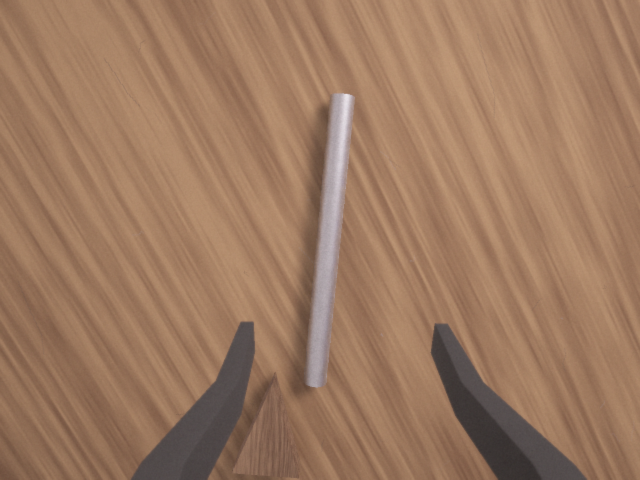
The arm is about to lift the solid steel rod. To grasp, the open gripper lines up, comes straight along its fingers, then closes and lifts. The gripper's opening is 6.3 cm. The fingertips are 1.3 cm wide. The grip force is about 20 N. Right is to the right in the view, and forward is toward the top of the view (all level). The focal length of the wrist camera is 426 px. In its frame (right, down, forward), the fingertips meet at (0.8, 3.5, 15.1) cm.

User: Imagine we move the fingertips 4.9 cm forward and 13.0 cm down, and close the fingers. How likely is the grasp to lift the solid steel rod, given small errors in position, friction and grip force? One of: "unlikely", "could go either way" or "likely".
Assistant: unlikely

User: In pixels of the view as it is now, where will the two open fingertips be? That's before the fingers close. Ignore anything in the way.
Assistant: (281, 191) and (380, 192)

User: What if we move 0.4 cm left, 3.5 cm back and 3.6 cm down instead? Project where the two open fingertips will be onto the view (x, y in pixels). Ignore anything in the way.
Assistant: (258, 384) and (399, 385)

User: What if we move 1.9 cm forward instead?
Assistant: (253, 283) and (434, 285)

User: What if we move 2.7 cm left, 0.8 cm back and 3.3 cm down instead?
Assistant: (202, 328) and (348, 329)

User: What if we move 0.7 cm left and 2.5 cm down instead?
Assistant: (247, 315) and (400, 316)
